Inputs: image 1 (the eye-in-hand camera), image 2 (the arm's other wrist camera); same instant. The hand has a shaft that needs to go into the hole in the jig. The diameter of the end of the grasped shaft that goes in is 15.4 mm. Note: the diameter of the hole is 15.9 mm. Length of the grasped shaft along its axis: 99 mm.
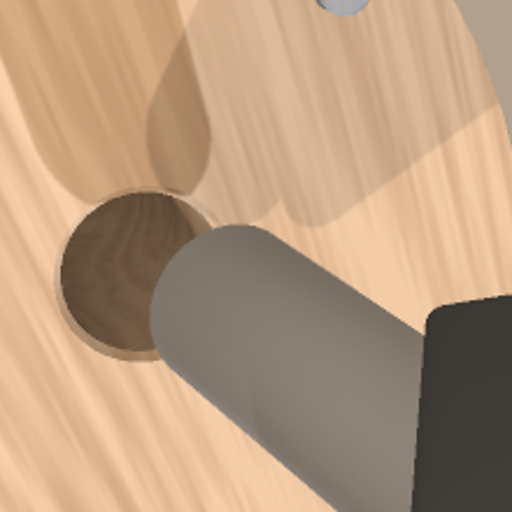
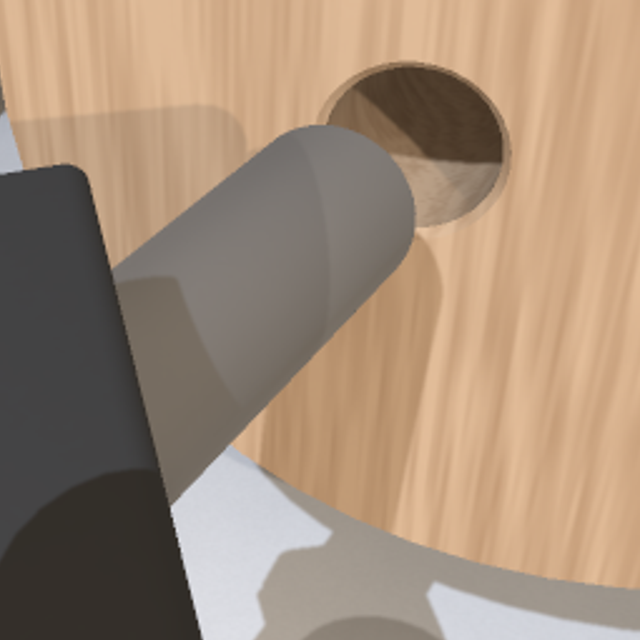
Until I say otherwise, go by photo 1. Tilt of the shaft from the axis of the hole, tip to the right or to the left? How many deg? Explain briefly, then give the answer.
Tip at [228, 306]
20 mm back along its center line: [356, 403]
If it were straight, that would be at [328, 399]
The difference has a component of 28.5 px to the right
At about 11.64 px/mm, that's 28.5 / 11.64 = 2.4 mm
Its back end leans asin(2.4 / 20) = 7° that way, so its tip points to the left
Answer: Left, 7 degrees
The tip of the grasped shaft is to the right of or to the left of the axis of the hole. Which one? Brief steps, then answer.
Tip at [228, 306], hole at [148, 277]
Gap along the axis ≈ 11.4 mm
Pushed straight in, it lands at [181, 262]
Its miss has a component of 35.3 px to the right
Scale that way ≈ 10.27 px/mm
Offset = 35.3 / 10.27 = 3.4 mm
Answer: Right
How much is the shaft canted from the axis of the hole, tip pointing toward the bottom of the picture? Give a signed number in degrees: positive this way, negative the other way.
-4
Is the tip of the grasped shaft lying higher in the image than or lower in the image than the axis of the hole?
Higher
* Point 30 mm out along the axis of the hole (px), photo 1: [282, 410]
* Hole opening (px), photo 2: [407, 154]
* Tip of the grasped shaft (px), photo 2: [327, 210]
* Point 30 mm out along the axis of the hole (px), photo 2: [291, 337]
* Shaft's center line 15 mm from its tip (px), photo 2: [245, 285]
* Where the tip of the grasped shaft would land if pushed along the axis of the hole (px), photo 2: [368, 149]
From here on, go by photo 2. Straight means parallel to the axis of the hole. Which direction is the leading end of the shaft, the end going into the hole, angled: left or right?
right
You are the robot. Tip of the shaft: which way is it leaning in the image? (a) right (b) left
a
